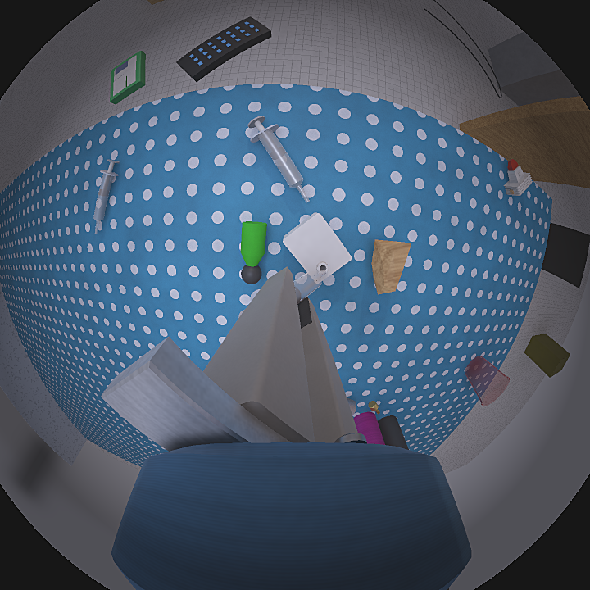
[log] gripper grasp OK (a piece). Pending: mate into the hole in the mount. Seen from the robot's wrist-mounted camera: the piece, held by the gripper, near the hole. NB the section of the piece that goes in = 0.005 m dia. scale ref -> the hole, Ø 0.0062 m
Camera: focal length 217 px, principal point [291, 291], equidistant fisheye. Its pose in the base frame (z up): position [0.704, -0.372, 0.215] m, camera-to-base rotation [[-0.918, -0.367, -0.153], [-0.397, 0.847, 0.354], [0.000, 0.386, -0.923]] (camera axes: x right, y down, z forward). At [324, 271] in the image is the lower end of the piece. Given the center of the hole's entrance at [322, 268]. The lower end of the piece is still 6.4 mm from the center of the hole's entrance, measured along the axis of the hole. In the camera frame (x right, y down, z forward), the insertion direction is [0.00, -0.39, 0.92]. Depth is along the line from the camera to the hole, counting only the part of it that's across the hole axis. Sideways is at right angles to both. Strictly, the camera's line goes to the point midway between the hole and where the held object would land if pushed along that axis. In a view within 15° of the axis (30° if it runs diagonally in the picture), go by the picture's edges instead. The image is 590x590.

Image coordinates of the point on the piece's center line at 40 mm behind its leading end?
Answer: [301, 288]
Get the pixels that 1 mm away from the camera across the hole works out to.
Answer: 1.1
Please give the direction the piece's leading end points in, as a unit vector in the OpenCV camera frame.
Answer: [0.53, -0.37, 0.76]
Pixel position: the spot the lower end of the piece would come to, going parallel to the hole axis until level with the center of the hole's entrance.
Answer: [323, 269]
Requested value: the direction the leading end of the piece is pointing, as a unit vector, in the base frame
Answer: [-0.47, -0.26, -0.84]
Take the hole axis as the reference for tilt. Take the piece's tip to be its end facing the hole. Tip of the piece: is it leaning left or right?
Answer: Right.
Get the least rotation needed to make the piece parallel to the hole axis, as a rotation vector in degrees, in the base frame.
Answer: [16, -28, 0]
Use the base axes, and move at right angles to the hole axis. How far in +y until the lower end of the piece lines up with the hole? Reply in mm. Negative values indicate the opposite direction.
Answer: -1.0
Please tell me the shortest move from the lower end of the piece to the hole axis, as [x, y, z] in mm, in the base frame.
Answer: [0.6, -1.0, 0.0]
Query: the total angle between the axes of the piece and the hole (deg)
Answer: 32 degrees
